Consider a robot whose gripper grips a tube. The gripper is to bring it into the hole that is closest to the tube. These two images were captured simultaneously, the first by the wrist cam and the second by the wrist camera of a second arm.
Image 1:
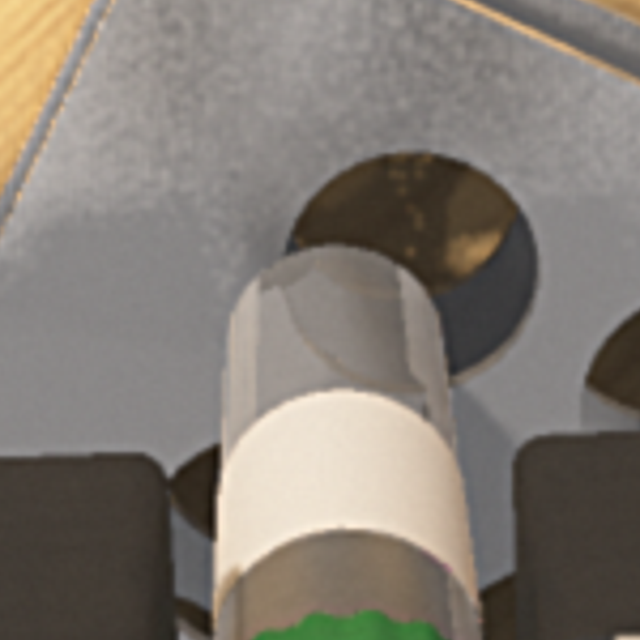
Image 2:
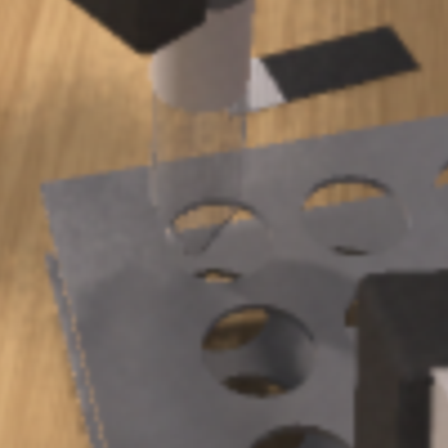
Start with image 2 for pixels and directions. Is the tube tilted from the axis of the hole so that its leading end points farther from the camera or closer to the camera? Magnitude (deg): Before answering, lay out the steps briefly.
Leading end at [194, 248]
30 mm back along its center line: [200, 84]
If it were straight, that would be at [200, 84]
The difference has a component of 0.0 px farther from the camera
At about 5.87 px/mm, that's 0.0 / 5.87 = 0.0 mm
Its rear end leans asin(0.0 / 30) = 0° that way
Answer: 0 deg
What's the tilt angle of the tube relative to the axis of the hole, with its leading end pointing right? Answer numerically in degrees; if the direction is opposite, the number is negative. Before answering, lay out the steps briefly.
Leading end at [194, 248]
30 mm back along its center line: [200, 84]
If it were straight, that would be at [200, 84]
The difference has a component of 0.0 px left
At about 8.5 px/mm, that's 0.0 / 8.5 = 0.0 mm
Its rear end leans asin(0.0 / 30) = 0° that way
Answer: 0
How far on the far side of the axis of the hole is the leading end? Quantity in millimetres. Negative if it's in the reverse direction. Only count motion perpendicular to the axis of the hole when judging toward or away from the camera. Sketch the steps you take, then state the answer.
Image 2: leading end at [194, 248], hole at [219, 238]
Image 1: leading end at [331, 282], hole at [411, 274]
Let g be the gap along the axis, d the offset away from image 2's camera, and s the offset to the right in image 2
s ≈ -3.3 mm
In image 2 it looks -1.5 mm out along the axis: 0.65 g + 0.76 d + 0.01 s = -1.5
In image 1 it looks 0.0 mm out along the axis: 0.34 g - 0.62 d + 0.71 s = 0.0
Solving: g = 1.3 mm, d = -3.1 mm
Answer: -3.1
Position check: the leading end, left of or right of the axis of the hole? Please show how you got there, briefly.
Leading end at [194, 248], hole at [219, 238]
Gap along the axis ≈ 1.3 mm
Pushed straight in, it lands at [193, 254]
Its miss has a component of 25.1 px left
Scale that way ≈ 7.56 px/mm
Offset = 25.1 / 7.56 = 3.3 mm
Answer: left
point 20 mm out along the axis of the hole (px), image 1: [426, 407]
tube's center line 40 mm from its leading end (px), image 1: [345, 588]
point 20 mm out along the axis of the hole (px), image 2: [225, 134]
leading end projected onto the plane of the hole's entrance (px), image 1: [331, 274]
